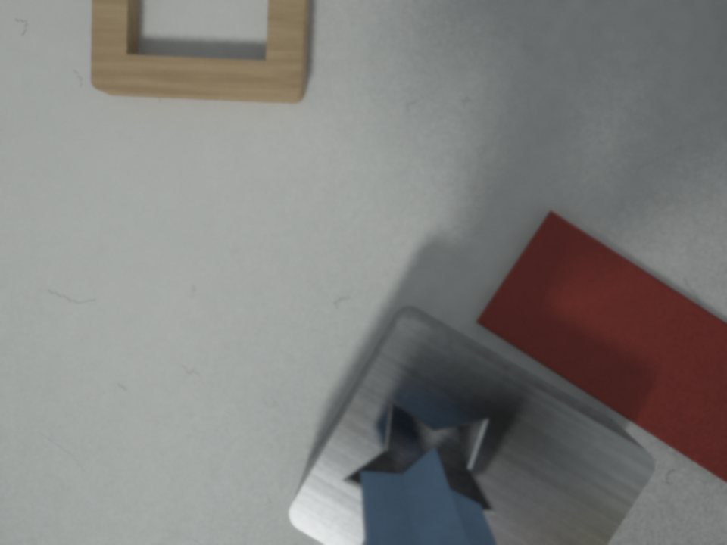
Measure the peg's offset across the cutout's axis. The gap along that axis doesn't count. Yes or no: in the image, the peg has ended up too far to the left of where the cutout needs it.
Yes

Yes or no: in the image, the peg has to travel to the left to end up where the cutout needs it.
No

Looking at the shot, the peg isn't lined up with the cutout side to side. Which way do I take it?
Right

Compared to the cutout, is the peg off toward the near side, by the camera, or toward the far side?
Toward the far side, 3.5 mm.

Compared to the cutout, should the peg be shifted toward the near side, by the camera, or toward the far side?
Toward the near side, 3.5 mm.

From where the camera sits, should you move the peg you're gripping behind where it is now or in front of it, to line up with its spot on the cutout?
In front

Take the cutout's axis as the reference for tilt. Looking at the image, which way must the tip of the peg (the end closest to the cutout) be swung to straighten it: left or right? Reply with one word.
right

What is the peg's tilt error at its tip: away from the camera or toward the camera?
The tip is off by 3° toward the camera.

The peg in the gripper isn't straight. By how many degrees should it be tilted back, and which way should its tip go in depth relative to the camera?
3°, tip away from the camera

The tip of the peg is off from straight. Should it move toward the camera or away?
away
